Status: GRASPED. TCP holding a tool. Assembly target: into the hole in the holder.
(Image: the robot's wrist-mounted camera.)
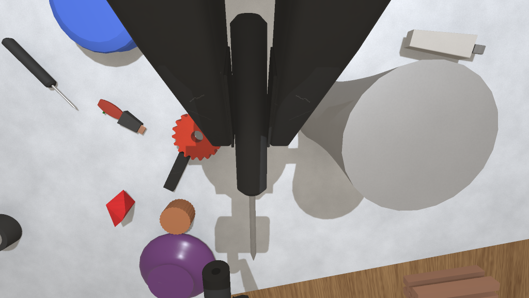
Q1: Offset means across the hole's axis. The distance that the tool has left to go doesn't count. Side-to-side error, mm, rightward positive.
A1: 15.5 mm

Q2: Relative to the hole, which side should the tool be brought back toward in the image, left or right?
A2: Left

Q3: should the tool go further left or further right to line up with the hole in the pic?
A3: further left
